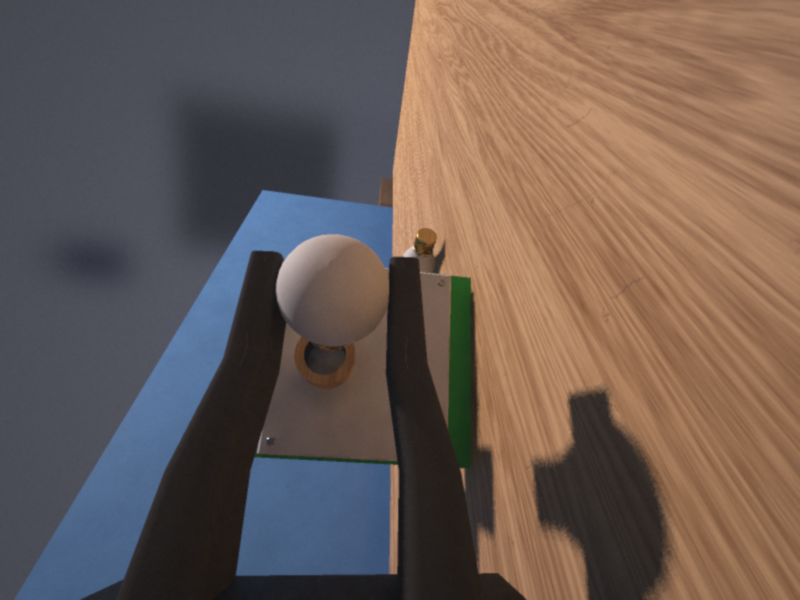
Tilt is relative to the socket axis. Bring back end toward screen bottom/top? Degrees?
Toward screen bottom, 2°

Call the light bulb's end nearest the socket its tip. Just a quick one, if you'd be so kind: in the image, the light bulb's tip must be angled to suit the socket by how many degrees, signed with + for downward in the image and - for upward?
-2°

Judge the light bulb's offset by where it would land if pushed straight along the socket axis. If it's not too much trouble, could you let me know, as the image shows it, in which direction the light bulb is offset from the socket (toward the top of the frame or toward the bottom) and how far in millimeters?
Toward the top of the frame, 1.9 mm

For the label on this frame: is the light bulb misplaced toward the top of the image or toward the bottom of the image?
Top

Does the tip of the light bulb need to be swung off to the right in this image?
Yes.

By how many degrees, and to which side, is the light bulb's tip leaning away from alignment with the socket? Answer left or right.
4 degrees, left

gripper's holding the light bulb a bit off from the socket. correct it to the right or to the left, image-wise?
to the left
